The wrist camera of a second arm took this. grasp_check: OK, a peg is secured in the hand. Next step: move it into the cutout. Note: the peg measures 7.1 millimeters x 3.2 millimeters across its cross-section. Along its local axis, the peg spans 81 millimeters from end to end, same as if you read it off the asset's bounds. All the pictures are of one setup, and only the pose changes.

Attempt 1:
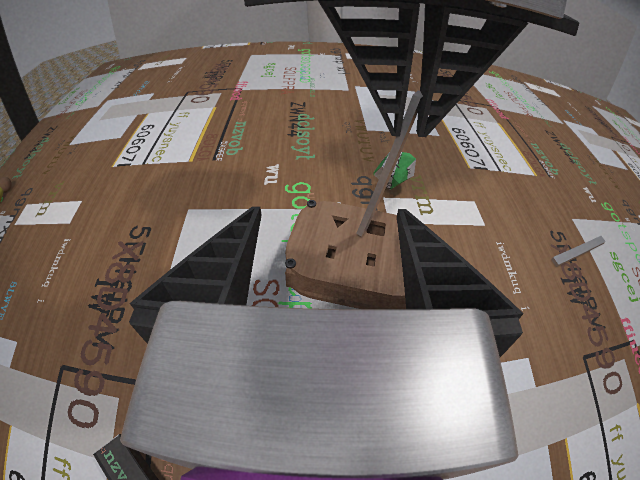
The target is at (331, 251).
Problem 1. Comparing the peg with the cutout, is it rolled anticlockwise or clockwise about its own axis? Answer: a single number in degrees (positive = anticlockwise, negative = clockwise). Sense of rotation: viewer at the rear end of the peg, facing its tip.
-20
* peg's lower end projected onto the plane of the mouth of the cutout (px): (360, 236)
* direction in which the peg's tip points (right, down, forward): [-0.19, 0.62, 0.76]

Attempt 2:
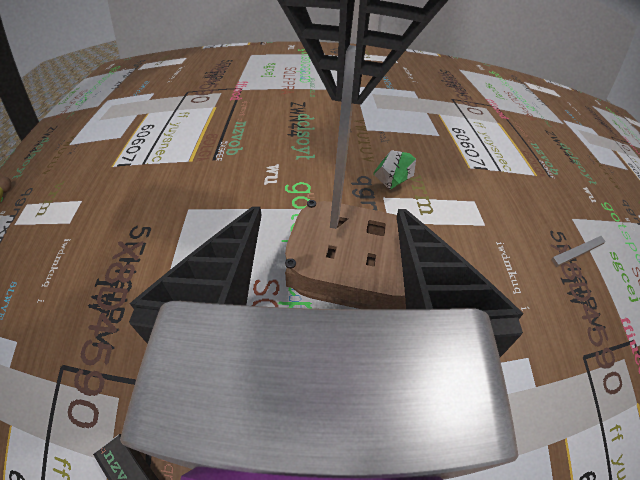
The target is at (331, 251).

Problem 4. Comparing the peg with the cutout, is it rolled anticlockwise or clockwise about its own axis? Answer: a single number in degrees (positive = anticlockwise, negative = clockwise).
0
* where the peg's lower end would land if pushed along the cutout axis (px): (331, 251)
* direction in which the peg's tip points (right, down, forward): [-0.04, 0.63, 0.78]

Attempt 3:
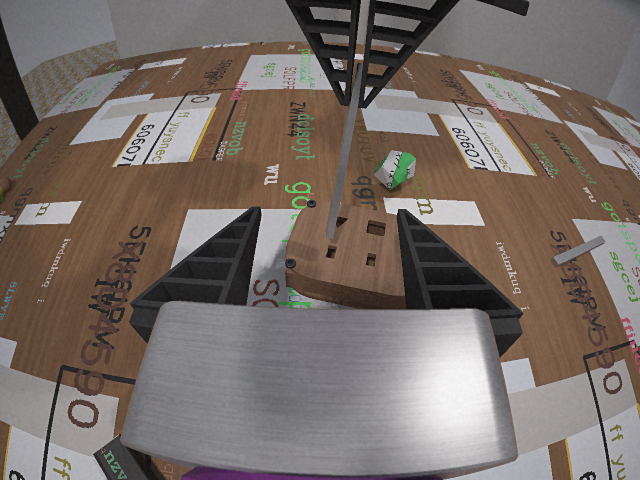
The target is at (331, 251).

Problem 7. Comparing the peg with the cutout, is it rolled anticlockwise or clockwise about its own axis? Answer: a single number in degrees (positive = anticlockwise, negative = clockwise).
+13
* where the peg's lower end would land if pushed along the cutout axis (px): (327, 250)
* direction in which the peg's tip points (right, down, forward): [-0.15, 0.87, 0.46]

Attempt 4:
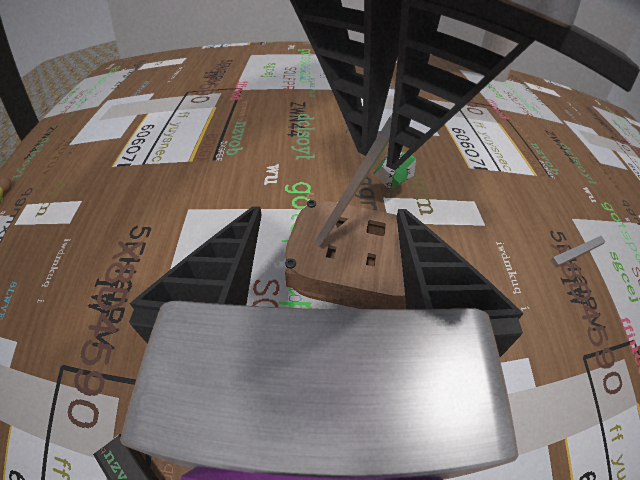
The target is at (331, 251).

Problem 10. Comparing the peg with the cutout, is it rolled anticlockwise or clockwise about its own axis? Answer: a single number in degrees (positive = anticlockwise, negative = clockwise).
-20
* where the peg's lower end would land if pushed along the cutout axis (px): (320, 251)
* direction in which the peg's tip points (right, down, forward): [-0.28, 0.45, 0.85]

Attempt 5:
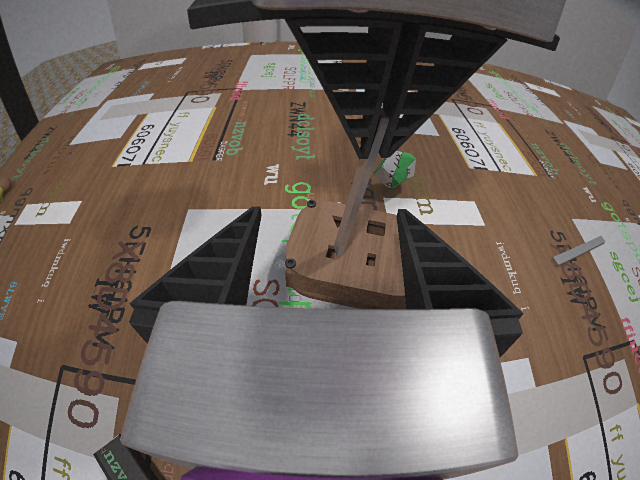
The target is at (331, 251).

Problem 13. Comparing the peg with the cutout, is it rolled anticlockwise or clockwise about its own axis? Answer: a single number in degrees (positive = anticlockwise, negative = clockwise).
+22
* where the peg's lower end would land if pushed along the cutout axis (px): (338, 250)
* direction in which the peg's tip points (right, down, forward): [-0.15, 0.61, 0.78]

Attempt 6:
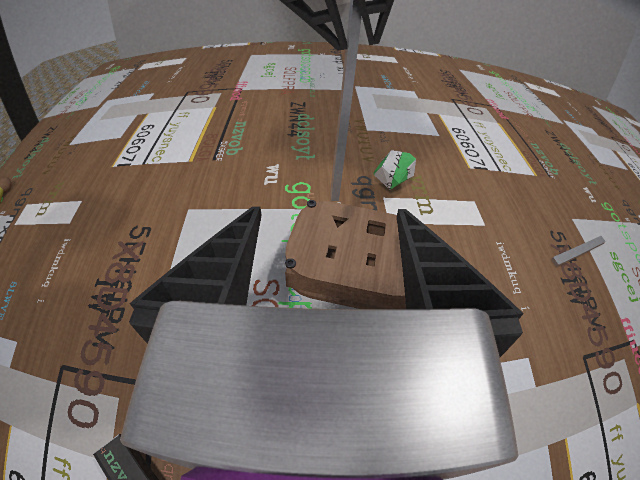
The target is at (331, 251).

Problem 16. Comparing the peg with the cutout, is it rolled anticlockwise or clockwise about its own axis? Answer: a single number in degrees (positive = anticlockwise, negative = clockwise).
+14
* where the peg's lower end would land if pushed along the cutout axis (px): (328, 251)
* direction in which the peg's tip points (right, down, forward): [-0.07, 0.74, 0.67]
